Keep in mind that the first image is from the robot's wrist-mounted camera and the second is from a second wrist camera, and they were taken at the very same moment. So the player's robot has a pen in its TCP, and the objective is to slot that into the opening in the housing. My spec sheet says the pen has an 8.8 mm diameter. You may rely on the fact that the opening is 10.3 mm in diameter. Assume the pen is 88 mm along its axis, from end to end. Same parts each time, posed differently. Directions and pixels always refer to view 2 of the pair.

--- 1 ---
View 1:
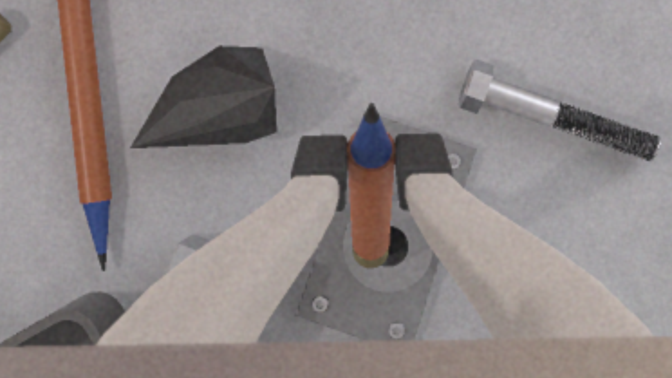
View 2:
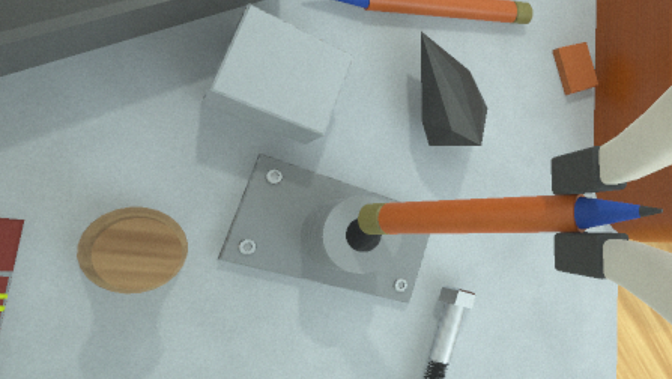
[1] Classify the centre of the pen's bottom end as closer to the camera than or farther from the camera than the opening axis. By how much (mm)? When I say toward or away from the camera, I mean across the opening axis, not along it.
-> Closer, 0.7 mm
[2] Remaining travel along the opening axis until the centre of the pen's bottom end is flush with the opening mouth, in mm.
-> 5.3 mm

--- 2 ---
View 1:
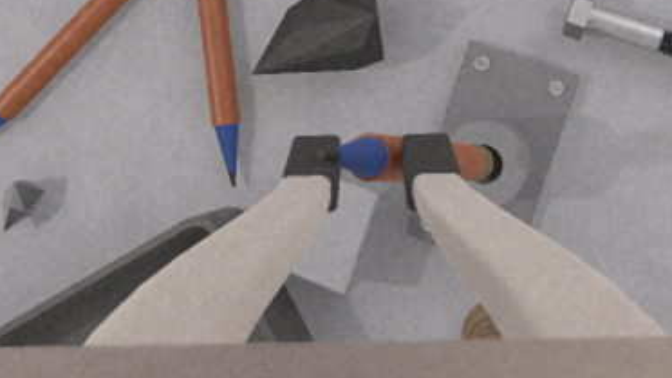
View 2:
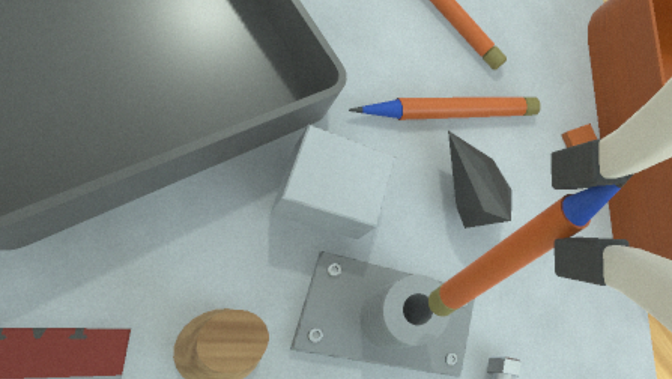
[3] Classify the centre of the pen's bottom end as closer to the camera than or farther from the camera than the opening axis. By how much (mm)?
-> Farther, 1.4 mm
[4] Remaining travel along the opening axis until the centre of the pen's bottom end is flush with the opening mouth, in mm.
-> 14.0 mm

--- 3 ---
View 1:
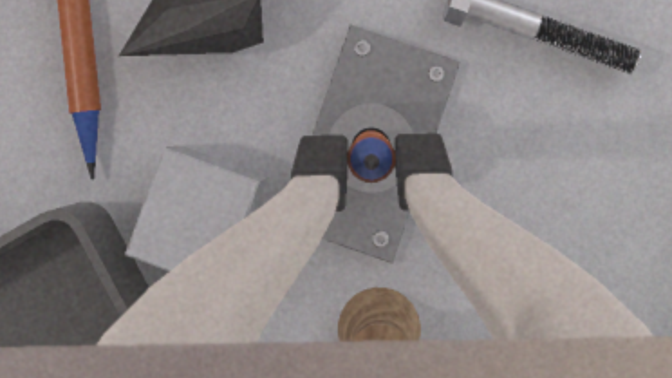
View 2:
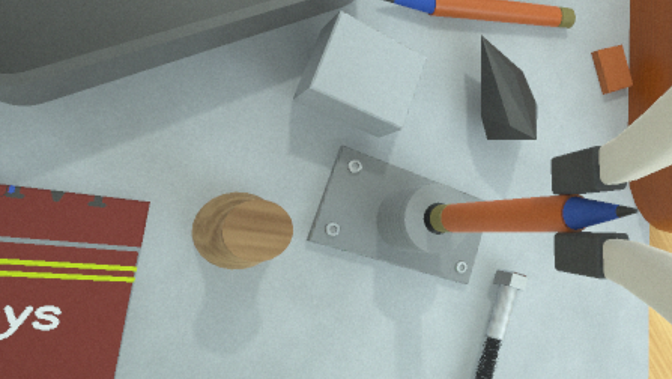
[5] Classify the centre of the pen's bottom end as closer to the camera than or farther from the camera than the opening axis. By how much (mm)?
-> 0.0 mm
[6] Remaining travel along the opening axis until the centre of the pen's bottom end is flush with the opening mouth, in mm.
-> 2.1 mm

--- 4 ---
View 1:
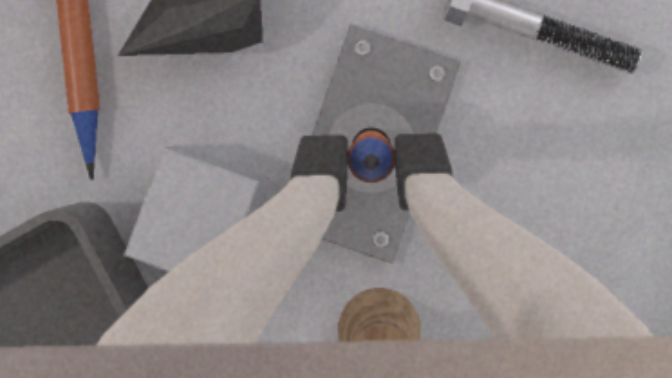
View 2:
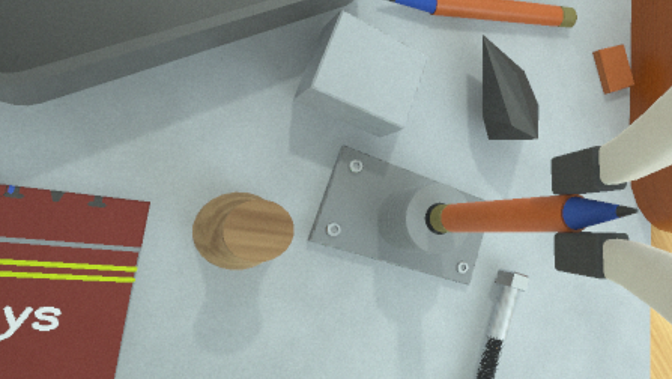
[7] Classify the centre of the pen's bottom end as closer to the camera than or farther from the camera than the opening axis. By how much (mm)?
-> 0.0 mm
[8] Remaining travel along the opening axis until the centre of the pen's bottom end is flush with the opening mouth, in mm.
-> 1.1 mm

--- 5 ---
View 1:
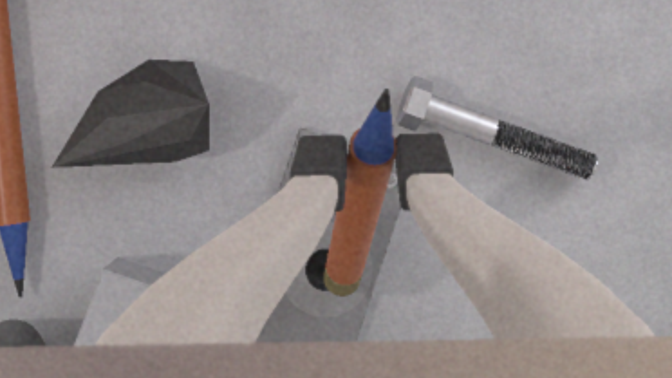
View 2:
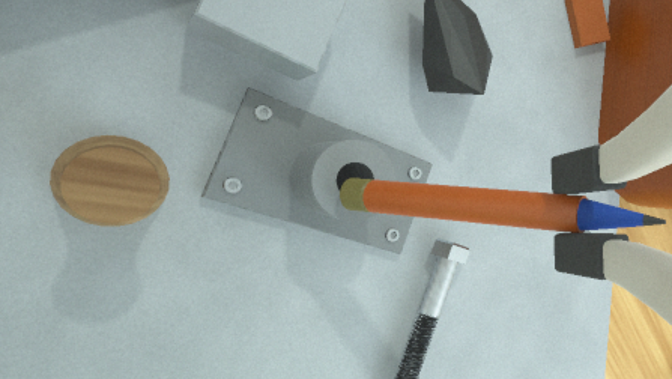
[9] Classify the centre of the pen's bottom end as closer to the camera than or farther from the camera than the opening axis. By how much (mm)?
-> Closer, 1.8 mm
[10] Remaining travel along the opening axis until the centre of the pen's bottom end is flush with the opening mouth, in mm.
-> 1.8 mm

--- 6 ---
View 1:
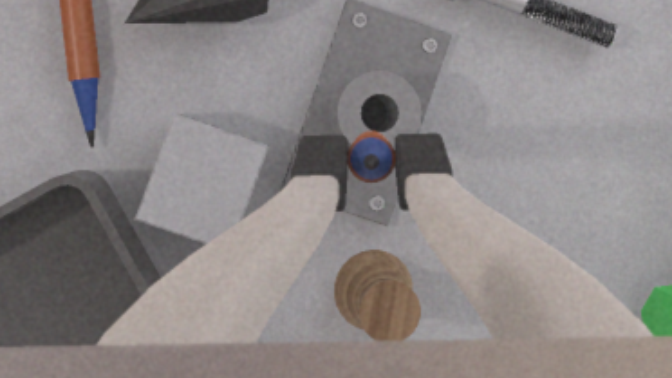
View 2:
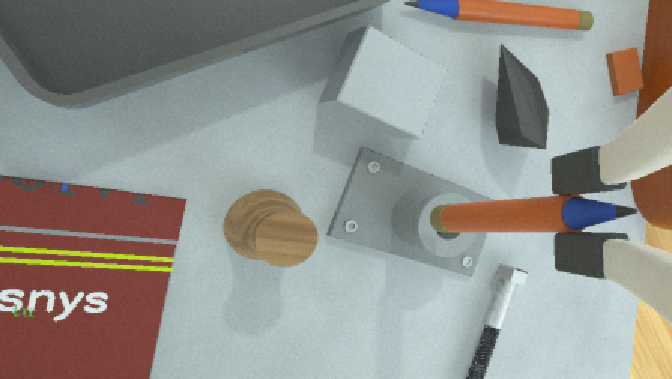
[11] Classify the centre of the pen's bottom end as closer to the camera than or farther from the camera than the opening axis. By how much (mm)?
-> Closer, 9.7 mm
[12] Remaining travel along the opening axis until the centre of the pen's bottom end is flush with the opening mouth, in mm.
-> 11.9 mm
